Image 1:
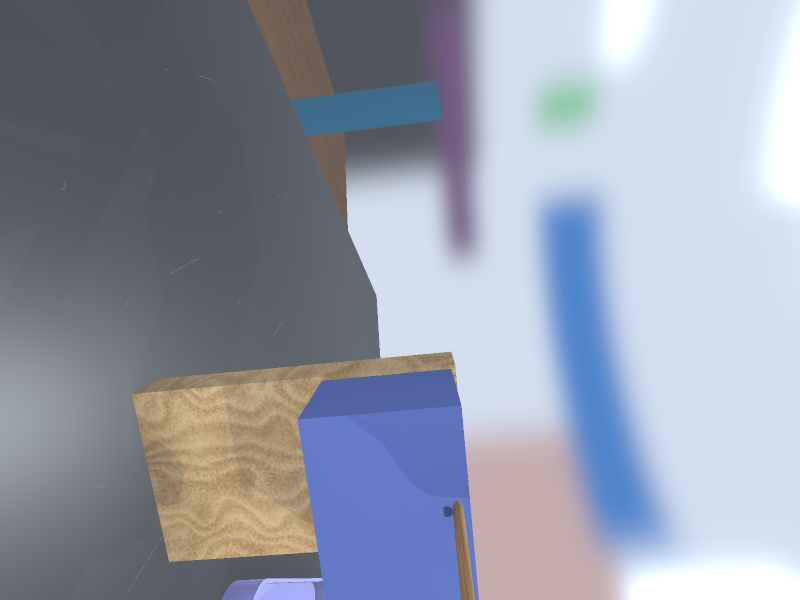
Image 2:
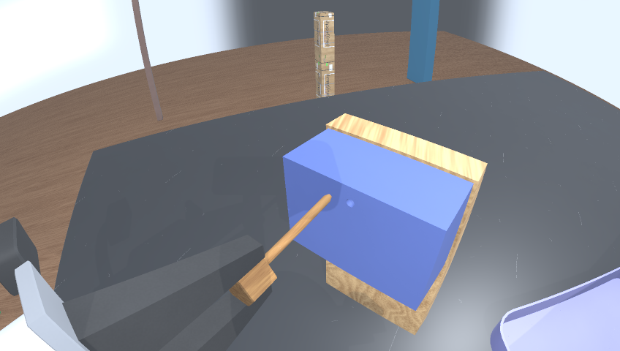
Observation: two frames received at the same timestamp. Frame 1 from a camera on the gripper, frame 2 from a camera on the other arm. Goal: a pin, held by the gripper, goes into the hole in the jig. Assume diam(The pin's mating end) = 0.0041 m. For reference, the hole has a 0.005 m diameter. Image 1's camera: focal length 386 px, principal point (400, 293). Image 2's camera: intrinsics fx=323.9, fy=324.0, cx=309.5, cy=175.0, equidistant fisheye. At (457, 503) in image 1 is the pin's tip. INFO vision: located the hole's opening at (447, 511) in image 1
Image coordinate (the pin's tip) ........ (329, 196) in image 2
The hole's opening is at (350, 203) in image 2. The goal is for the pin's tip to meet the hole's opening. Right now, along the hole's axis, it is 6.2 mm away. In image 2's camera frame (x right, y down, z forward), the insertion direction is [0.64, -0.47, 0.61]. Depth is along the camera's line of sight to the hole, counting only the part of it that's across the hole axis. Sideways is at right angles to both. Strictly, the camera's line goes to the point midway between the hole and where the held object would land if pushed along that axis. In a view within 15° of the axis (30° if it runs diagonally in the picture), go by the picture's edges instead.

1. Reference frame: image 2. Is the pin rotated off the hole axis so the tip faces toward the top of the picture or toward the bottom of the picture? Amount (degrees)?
up, 5 deg
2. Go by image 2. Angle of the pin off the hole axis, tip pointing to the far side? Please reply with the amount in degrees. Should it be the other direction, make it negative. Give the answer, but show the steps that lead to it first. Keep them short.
If it were straight, the pin would be seen about 52° from end-on
It's seen about 51° from end-on
Its rear end leans 52 - 51 = 1° to the near side, so its tip points to the far side
Answer: 1
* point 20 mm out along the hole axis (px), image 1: (451, 551)
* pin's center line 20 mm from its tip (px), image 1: (462, 547)
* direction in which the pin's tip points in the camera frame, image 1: [0.06, -0.23, 0.97]
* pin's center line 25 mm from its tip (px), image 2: (298, 227)
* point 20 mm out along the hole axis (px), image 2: (325, 225)
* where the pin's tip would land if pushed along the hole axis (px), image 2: (337, 189)
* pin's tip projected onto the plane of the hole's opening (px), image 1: (455, 492)
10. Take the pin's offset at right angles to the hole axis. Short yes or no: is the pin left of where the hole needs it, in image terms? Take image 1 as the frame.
No
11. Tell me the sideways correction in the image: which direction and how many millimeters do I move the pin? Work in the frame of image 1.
Left, 4.5 mm
